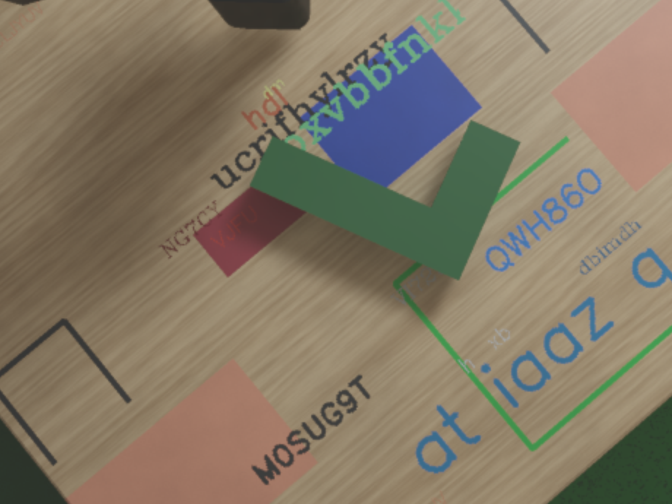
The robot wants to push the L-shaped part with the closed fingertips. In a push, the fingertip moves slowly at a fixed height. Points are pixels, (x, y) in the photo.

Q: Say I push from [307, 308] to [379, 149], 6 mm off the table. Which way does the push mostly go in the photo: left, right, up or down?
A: up

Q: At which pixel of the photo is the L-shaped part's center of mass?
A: [398, 199]

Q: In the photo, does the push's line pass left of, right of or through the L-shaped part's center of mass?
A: Left of it

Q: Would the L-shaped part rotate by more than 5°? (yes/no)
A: yes
